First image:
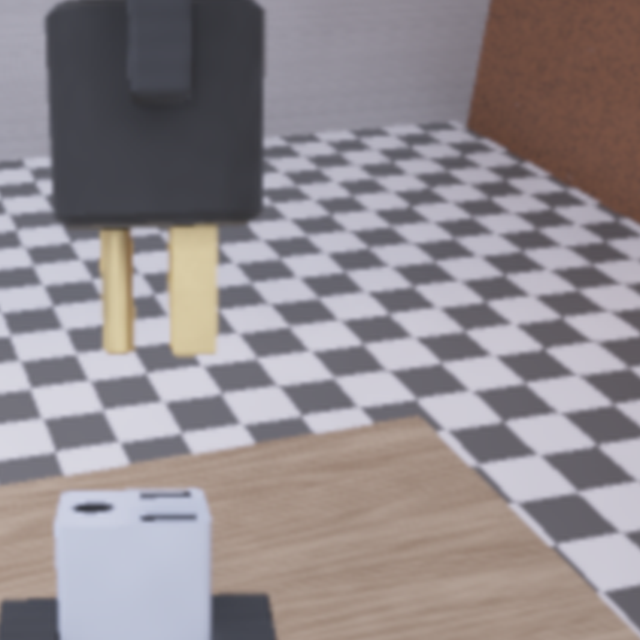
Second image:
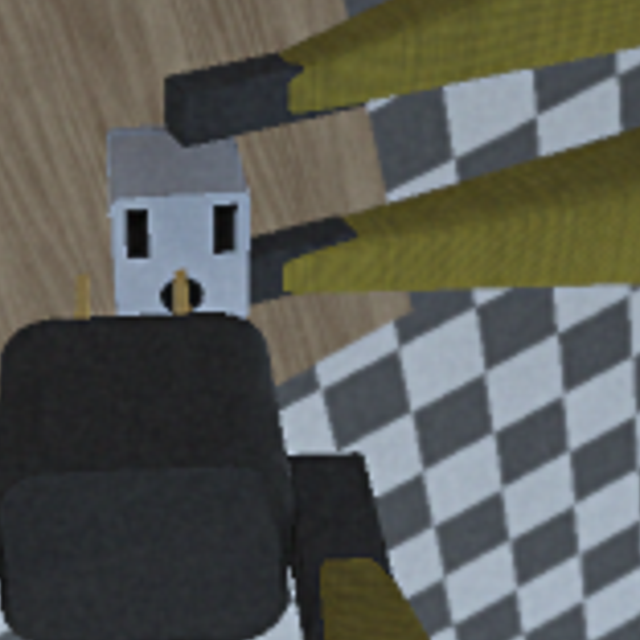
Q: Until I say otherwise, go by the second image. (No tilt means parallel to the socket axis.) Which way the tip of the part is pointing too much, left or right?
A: It points too much to the right.

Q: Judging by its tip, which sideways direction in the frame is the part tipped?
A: Right

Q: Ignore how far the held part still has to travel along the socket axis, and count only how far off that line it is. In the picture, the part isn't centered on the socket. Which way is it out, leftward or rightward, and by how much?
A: Leftward, 8 mm

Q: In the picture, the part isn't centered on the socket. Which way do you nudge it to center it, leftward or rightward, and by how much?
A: Rightward, 8 mm

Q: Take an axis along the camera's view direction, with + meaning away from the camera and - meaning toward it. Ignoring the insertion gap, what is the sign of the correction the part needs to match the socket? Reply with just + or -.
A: +

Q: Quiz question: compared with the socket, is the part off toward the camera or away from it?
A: Toward it

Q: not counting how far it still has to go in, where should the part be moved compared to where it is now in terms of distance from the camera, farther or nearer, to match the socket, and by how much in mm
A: farther, 5 mm
